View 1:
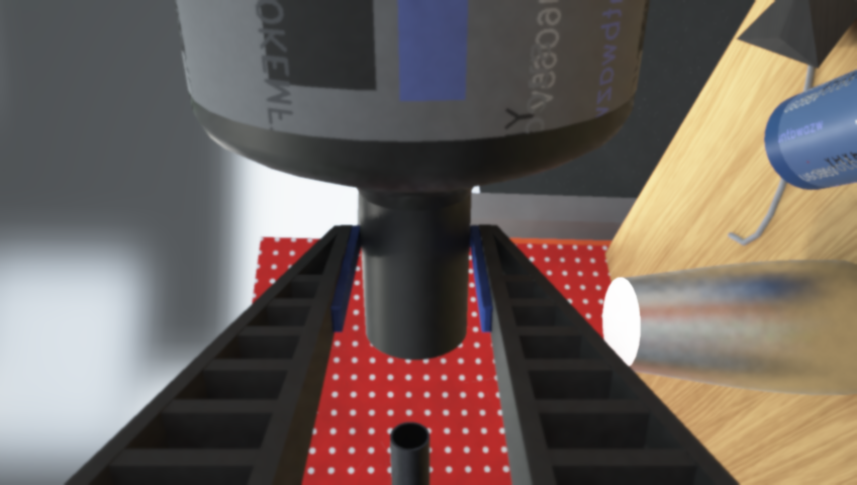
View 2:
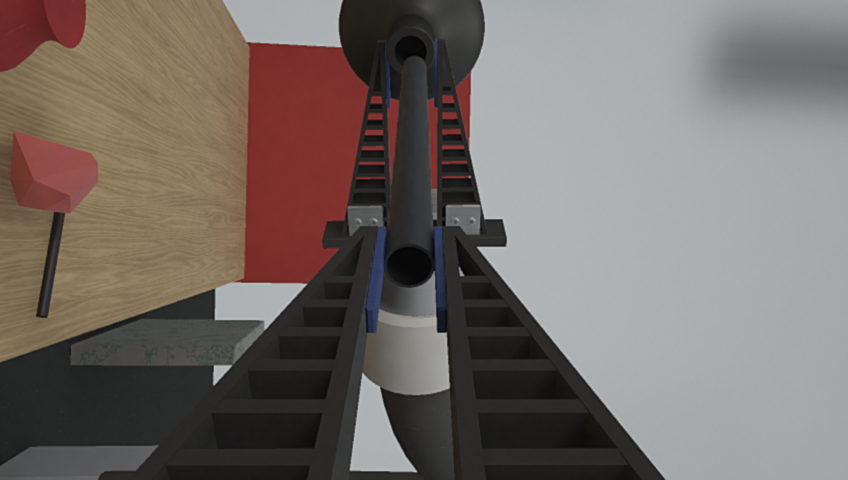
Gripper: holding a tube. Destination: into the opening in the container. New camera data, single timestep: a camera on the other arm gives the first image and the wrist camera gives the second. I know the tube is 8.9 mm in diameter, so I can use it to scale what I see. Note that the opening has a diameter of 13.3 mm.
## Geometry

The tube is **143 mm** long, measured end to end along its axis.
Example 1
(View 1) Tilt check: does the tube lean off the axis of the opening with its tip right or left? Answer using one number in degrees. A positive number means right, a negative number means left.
0
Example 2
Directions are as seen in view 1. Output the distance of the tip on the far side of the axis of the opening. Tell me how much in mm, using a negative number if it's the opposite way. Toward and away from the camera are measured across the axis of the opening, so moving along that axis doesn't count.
0.2
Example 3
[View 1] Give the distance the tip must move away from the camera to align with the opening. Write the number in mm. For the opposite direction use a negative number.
-0.2
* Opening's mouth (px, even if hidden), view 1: (416, 329)
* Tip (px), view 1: (409, 435)
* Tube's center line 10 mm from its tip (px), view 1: (410, 468)
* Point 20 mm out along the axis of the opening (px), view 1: (417, 406)
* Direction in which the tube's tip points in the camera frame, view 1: [0.00, -0.88, -0.47]
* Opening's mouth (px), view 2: (410, 52)
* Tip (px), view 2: (414, 68)
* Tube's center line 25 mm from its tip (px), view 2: (414, 86)
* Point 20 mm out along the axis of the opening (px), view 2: (410, 63)
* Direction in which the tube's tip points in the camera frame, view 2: [-0.01, -0.47, 0.88]
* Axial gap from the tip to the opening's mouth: 28.7 mm
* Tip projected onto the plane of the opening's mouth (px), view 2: (414, 51)
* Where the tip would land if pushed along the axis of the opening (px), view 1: (408, 329)
